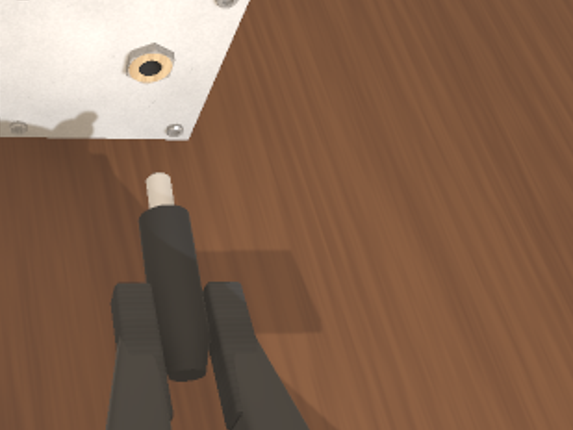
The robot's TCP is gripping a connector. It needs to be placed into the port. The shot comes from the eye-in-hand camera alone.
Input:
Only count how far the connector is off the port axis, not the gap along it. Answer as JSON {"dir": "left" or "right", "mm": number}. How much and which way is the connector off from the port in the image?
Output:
{"dir": "left", "mm": 1}
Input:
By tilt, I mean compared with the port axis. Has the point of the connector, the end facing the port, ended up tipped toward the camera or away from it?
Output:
Away from it
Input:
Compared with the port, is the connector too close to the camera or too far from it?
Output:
Too close
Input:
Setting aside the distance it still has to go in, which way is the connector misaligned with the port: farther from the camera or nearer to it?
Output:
Nearer
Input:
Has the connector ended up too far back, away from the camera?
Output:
No
